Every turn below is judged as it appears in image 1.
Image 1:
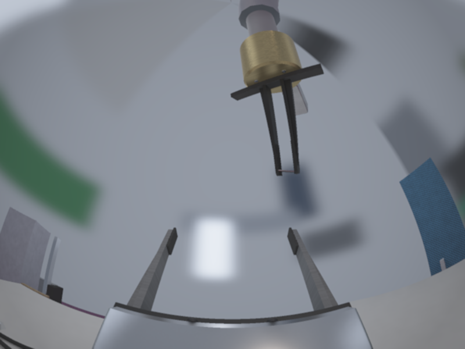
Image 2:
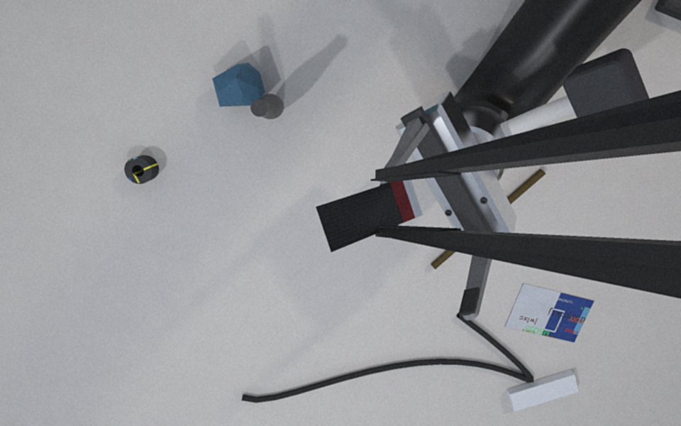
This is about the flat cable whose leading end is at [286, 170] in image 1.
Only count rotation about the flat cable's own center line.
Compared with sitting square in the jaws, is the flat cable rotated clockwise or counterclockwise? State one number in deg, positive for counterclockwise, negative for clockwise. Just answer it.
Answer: -9.3

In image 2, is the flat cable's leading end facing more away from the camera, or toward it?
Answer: Away

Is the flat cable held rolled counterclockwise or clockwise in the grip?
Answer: Clockwise
